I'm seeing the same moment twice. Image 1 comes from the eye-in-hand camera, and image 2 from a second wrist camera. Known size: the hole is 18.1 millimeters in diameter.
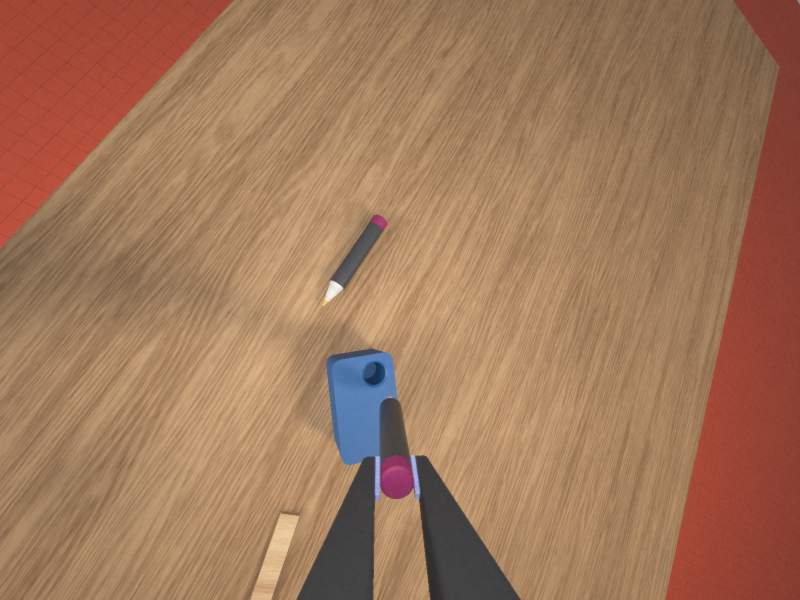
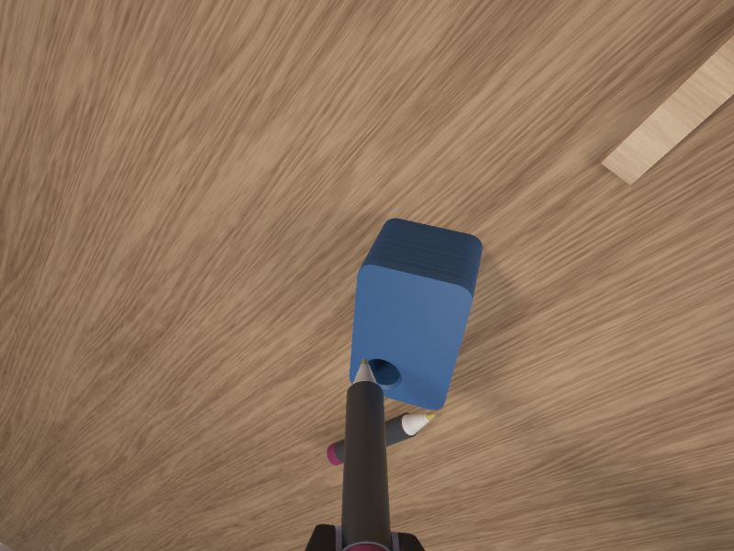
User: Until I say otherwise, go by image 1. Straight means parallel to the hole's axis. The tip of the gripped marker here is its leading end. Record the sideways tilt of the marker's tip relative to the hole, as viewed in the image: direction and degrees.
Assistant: Right, 16°
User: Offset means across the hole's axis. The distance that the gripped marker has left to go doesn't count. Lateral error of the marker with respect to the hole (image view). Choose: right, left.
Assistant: Right
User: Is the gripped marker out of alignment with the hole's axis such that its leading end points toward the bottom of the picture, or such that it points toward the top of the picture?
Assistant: up
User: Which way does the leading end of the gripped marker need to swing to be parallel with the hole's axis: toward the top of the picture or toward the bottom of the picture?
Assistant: down
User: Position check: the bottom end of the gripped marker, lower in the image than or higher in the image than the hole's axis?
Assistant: lower
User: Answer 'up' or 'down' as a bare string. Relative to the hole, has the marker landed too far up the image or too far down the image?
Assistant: down
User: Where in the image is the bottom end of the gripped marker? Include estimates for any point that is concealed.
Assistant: (389, 395)
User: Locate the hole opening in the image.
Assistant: (375, 373)
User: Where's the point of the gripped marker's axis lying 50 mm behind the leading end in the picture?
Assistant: (392, 428)
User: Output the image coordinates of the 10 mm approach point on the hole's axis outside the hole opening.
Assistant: (378, 375)
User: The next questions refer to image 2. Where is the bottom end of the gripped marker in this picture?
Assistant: (364, 359)
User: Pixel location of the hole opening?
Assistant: (380, 374)
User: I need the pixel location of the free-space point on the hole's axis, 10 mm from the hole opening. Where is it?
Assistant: (375, 389)
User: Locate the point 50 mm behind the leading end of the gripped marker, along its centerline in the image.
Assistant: (365, 448)
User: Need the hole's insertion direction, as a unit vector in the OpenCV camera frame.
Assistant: [0.28, -0.56, 0.78]
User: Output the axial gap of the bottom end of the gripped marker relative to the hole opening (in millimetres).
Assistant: 9 mm
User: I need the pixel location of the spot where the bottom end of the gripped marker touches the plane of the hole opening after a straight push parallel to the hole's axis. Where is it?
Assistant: (370, 346)
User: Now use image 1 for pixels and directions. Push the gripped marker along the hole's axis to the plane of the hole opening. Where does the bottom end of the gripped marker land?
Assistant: (385, 393)
